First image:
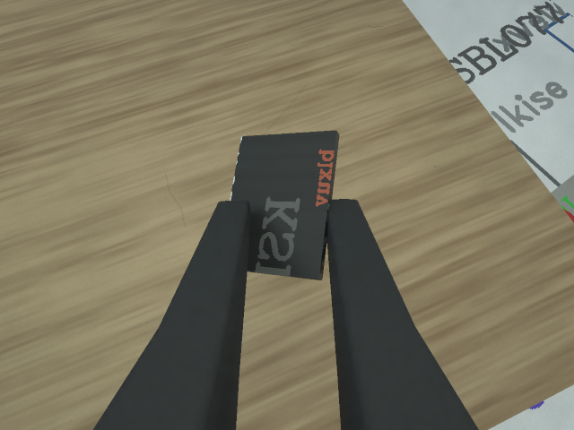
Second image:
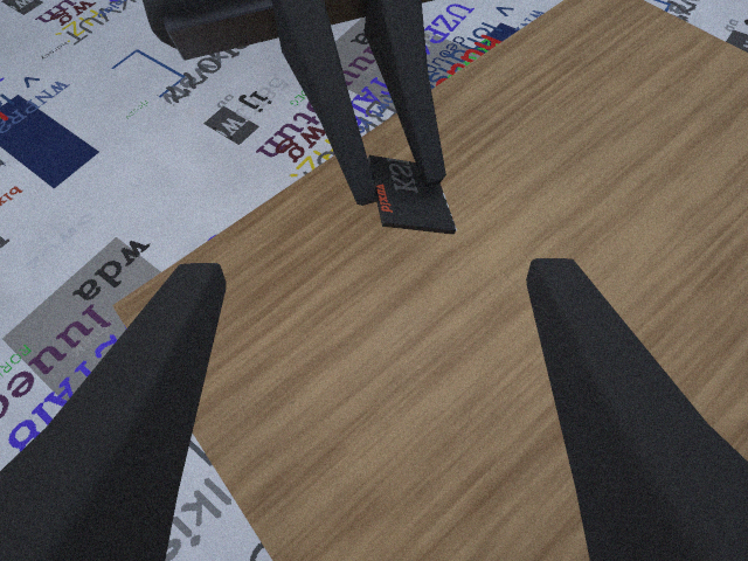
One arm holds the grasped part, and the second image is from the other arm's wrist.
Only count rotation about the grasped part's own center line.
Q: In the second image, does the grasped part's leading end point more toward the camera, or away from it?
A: toward

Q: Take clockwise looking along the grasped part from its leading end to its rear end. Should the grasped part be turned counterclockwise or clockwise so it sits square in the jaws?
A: counterclockwise
